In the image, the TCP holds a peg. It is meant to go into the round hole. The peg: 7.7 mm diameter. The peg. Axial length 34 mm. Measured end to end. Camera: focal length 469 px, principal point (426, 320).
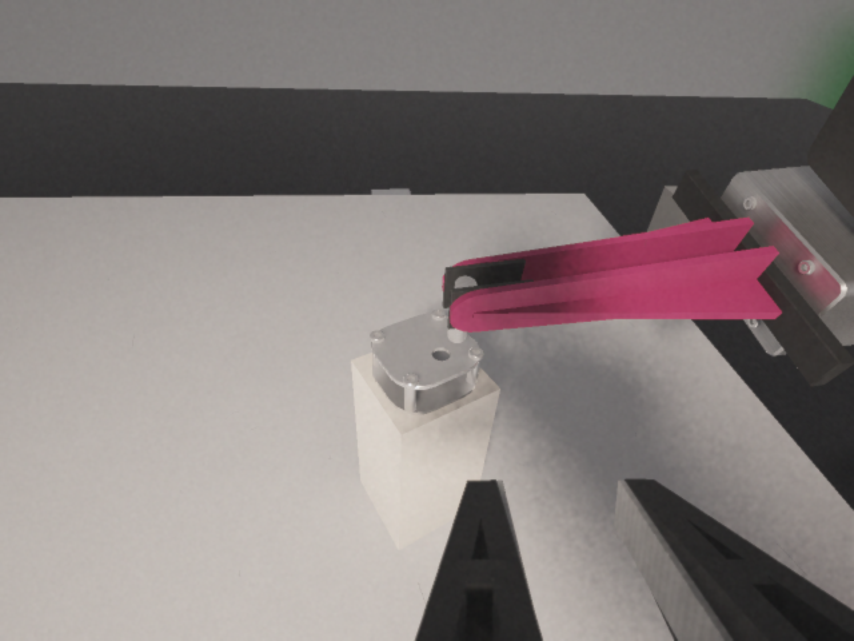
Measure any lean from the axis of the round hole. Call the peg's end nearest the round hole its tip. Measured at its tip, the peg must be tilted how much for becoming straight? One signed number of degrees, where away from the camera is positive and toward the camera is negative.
-17°
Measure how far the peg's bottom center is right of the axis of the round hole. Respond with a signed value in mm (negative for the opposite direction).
6
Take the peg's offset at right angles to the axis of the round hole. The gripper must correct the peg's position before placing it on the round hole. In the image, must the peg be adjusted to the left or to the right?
To the left
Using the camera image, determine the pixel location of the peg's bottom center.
(456, 335)
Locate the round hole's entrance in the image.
(441, 354)
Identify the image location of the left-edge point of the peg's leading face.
(447, 334)
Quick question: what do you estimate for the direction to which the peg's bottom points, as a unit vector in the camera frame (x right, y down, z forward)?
[-0.04, 0.55, 0.84]
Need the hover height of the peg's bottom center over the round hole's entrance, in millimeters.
13 mm
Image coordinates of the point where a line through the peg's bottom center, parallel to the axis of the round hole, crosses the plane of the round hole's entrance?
(454, 357)
